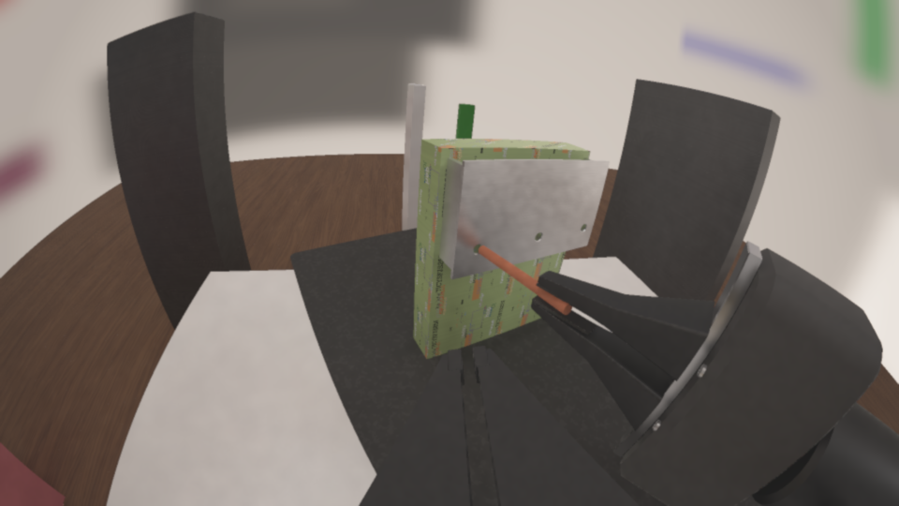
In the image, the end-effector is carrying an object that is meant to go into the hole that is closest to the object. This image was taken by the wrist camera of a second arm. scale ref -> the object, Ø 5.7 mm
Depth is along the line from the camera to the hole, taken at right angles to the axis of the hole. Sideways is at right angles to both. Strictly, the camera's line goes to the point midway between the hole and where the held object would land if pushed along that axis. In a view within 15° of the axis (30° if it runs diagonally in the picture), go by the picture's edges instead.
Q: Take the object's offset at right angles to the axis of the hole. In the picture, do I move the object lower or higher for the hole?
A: Move it lower in the picture.

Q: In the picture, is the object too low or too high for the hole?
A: It's too high in the picture.

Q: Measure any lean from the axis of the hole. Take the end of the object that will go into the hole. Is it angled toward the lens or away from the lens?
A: Away from the lens

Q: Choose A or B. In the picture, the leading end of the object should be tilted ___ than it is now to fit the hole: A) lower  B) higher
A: B

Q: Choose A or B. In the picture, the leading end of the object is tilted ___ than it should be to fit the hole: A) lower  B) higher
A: A
